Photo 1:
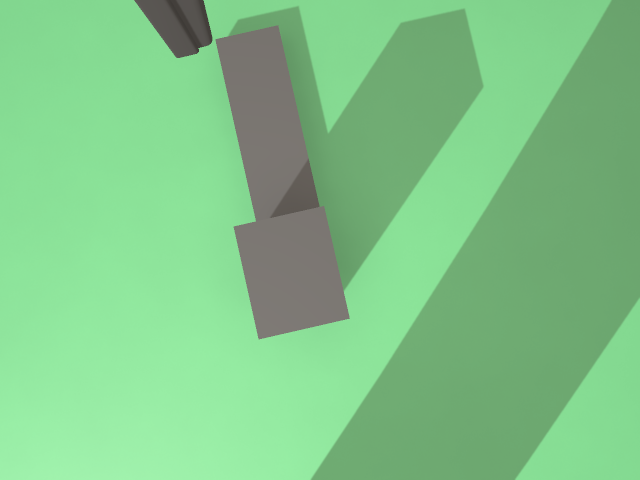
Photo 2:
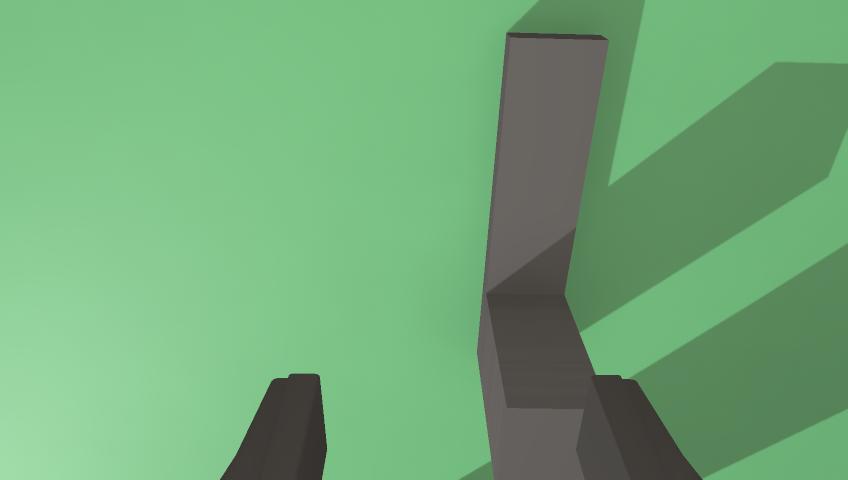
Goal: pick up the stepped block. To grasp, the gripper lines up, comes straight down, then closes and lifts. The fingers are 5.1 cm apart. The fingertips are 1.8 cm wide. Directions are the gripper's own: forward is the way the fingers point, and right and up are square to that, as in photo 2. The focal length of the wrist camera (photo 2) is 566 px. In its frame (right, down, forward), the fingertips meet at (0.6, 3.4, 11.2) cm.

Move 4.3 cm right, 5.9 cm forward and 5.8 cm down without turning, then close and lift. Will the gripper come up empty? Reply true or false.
false

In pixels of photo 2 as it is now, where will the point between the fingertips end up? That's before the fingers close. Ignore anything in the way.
(565, 407)

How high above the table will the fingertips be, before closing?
6.3 cm

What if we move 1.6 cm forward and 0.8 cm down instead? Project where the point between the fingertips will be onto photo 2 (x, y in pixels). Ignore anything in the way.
(448, 383)

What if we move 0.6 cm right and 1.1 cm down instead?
(481, 452)

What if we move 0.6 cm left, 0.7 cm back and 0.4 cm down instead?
(421, 457)
